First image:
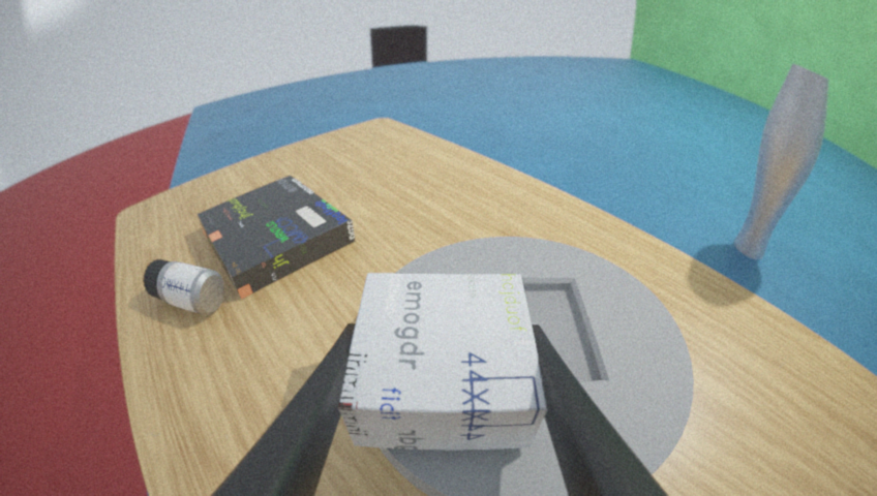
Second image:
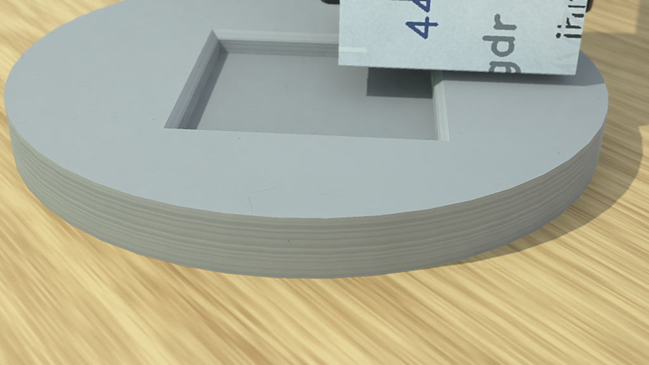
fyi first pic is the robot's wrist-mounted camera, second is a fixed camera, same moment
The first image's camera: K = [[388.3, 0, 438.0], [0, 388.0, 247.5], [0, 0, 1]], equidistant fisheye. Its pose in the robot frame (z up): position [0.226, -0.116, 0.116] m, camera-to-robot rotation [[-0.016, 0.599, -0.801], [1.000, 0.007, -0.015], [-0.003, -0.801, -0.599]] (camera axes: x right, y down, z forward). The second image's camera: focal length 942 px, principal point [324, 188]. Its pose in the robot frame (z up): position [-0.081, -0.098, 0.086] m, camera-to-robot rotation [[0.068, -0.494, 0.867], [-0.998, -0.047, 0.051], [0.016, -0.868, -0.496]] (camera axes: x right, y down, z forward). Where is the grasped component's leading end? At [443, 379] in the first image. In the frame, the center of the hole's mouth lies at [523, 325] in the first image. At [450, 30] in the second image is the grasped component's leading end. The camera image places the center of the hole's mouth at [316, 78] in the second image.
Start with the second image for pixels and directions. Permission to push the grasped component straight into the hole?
No. Move the grasped component 32 mm to the left and 28 mm toward the viewer. Then slide it straight in.
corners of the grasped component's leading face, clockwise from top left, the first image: [375, 320], [511, 321], [529, 447], [354, 446]
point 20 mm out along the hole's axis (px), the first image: [530, 289]
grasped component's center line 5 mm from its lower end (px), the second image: [451, 11]
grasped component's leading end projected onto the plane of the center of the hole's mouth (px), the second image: [449, 40]
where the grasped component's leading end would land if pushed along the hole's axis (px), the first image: [443, 383]

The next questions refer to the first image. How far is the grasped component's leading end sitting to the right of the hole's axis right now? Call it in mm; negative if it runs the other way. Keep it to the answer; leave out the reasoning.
-27
